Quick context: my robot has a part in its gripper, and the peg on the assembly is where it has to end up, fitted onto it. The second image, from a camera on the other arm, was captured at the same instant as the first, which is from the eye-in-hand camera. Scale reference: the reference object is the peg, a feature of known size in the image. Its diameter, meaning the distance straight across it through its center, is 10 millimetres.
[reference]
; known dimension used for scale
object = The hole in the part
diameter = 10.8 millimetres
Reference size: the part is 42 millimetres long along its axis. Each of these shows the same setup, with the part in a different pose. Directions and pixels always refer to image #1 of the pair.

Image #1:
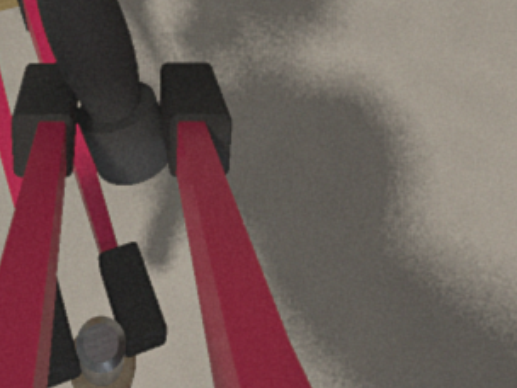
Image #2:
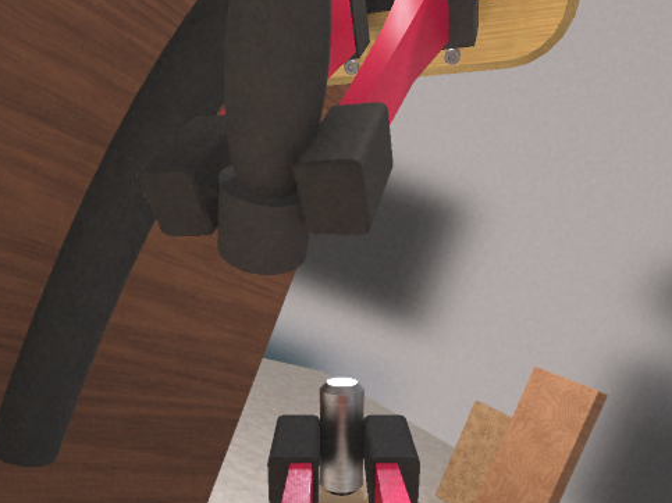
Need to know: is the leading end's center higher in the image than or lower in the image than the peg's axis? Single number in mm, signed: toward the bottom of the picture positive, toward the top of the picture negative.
-25.9

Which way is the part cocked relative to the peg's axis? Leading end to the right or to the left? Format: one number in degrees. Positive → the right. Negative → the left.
+17.8

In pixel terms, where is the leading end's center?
(134, 157)

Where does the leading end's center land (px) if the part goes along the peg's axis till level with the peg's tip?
(130, 209)

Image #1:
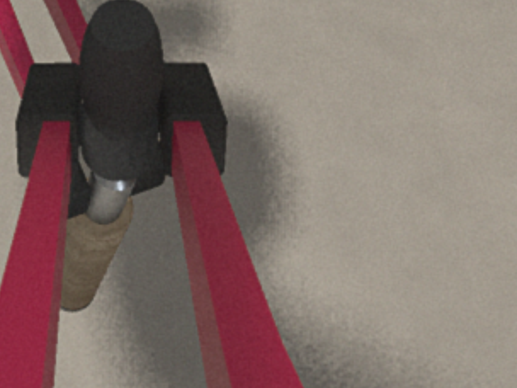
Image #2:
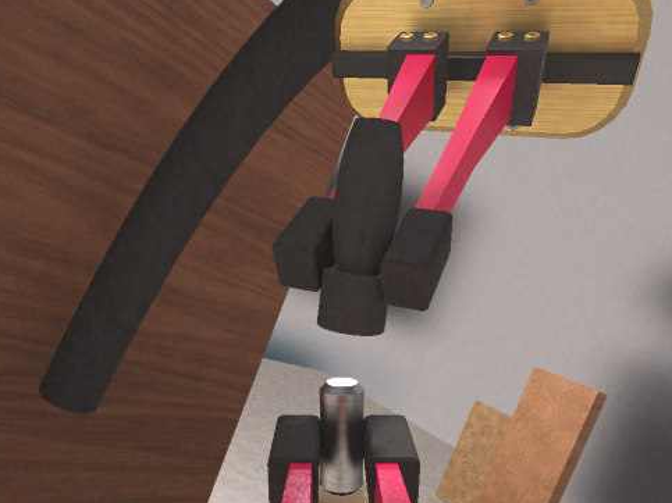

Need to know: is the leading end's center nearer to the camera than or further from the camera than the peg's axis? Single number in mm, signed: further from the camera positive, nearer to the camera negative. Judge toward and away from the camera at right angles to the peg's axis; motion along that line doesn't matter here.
-1.4

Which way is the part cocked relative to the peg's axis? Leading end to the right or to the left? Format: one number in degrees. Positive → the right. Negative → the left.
+6.9

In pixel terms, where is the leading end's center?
(118, 145)

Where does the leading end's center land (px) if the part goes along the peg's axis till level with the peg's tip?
(109, 168)

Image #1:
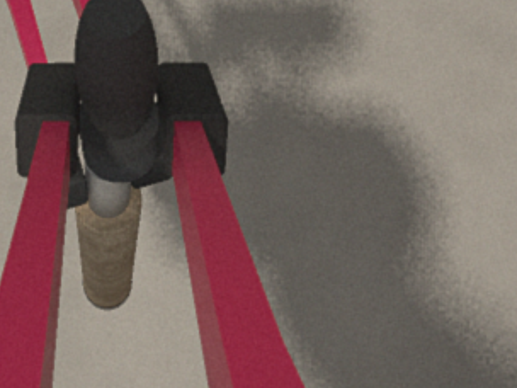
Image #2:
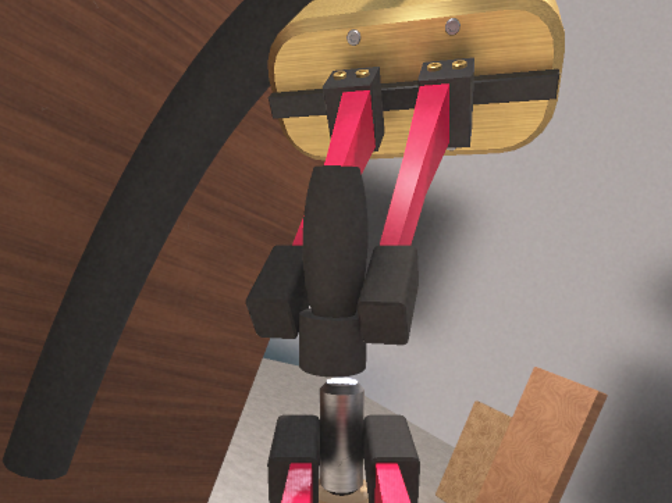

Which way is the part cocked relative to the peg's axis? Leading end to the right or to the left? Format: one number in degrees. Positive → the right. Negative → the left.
+2.1

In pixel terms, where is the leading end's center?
(119, 147)

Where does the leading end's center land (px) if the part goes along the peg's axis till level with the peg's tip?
(119, 153)

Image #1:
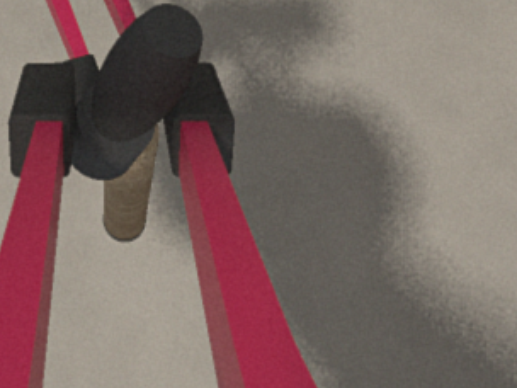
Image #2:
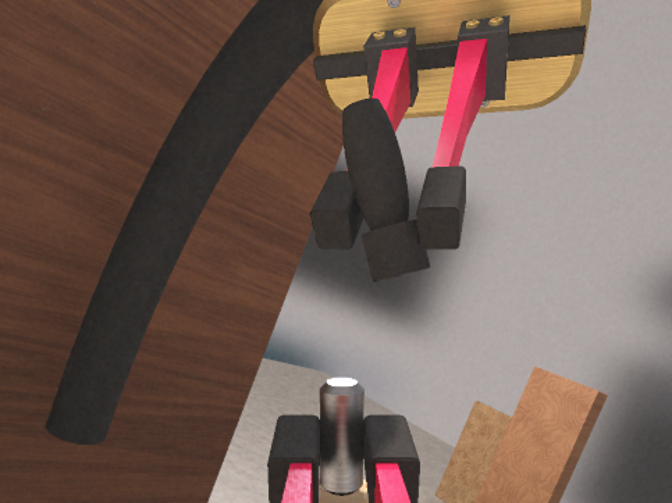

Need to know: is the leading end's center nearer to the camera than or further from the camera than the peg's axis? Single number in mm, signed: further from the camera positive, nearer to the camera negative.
-24.5

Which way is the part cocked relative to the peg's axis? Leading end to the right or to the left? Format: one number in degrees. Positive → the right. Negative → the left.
-15.1

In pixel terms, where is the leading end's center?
(99, 143)

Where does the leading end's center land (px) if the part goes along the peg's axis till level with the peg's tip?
(100, 184)

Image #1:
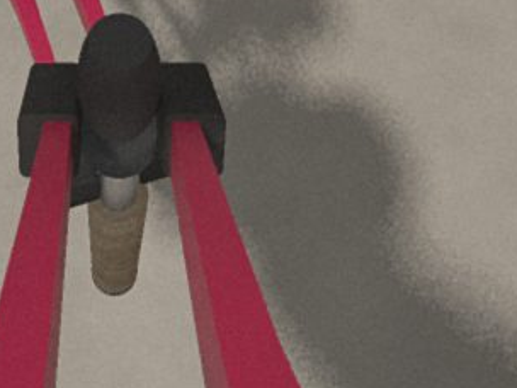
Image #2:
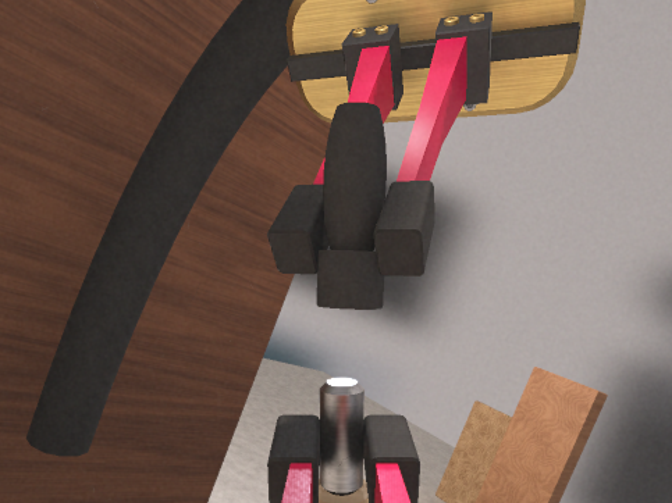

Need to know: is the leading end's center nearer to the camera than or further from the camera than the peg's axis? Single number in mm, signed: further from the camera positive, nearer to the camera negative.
-4.1

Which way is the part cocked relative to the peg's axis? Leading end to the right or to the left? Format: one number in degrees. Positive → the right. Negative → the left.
+0.7

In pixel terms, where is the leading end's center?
(118, 141)

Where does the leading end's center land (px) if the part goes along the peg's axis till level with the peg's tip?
(117, 171)

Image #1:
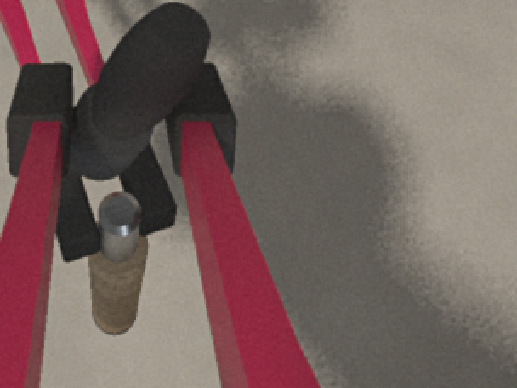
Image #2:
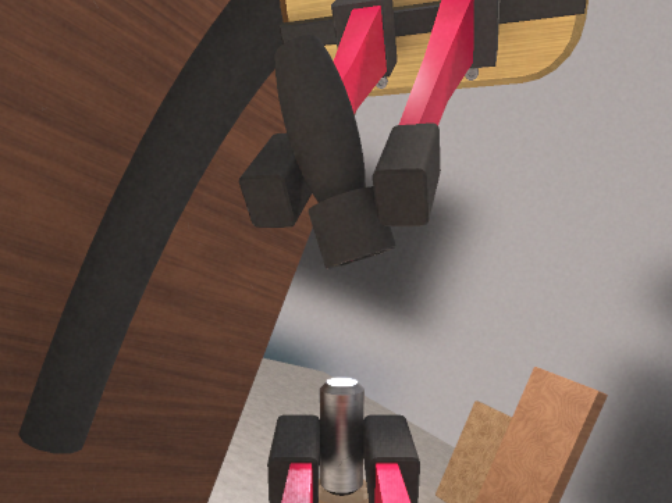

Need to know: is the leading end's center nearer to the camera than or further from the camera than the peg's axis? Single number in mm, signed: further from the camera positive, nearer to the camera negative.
+3.8

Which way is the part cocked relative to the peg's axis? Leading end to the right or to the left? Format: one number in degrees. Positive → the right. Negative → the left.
-18.0

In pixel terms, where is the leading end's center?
(95, 144)

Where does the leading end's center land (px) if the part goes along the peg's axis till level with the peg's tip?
(97, 193)
